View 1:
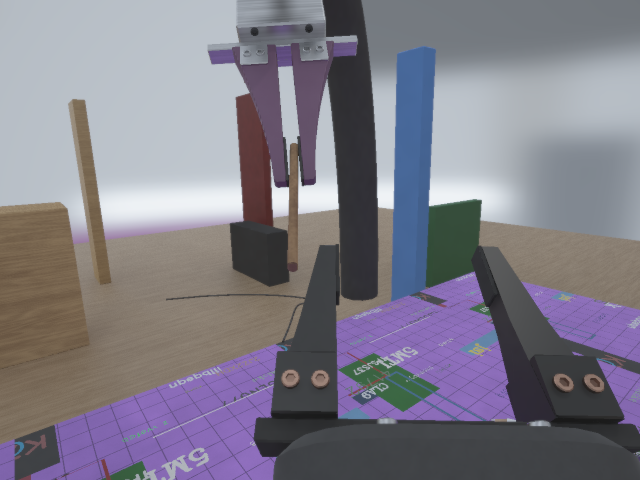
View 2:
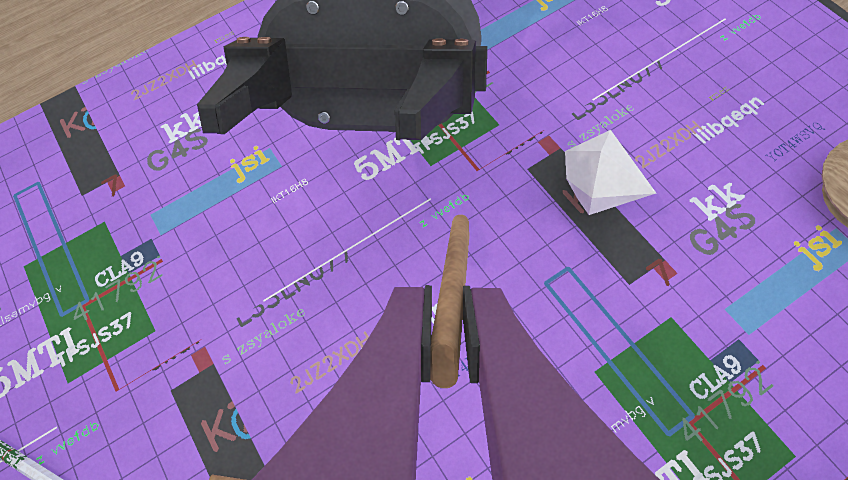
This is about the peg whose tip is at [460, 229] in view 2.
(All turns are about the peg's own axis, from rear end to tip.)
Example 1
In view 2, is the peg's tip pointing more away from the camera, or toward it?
Away
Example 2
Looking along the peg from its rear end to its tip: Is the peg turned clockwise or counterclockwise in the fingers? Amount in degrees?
Counterclockwise, 2.8 degrees
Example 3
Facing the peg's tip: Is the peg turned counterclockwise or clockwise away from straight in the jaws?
Clockwise
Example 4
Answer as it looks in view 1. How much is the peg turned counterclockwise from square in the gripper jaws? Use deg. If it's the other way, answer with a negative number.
-2.8
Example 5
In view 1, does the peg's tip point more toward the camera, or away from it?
Toward
